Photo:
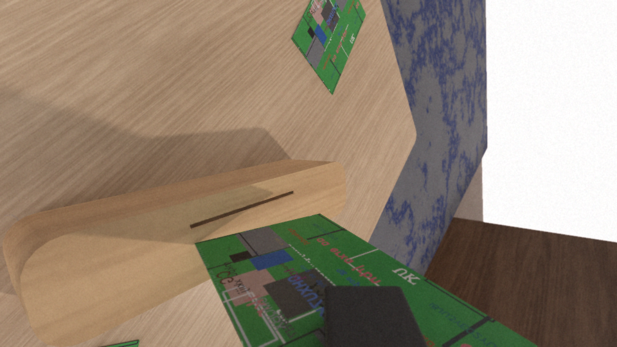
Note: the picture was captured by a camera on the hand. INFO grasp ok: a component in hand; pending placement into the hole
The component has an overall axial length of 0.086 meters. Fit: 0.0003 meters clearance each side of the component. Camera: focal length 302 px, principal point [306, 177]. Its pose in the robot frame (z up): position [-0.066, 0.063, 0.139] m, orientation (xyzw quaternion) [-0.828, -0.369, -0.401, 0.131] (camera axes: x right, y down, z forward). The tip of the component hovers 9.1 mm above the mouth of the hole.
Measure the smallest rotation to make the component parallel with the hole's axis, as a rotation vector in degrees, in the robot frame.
[-19, 6, 0]
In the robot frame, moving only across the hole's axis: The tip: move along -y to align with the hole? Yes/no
no
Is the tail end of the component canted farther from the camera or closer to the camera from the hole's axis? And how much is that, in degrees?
15° closer
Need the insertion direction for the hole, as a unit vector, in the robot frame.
[0.00, 0.00, -1.00]
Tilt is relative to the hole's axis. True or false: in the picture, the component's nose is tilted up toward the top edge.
True
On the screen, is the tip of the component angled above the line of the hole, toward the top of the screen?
Yes
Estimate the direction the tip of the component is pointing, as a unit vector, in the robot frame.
[0.10, 0.33, -0.94]
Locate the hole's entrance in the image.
[250, 206]
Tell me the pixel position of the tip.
[263, 227]
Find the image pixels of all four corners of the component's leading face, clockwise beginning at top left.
[198, 241], [317, 213], [317, 215], [198, 244]
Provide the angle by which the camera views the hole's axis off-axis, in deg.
40
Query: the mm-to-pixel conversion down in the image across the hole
2.4
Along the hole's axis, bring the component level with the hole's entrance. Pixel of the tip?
[249, 223]
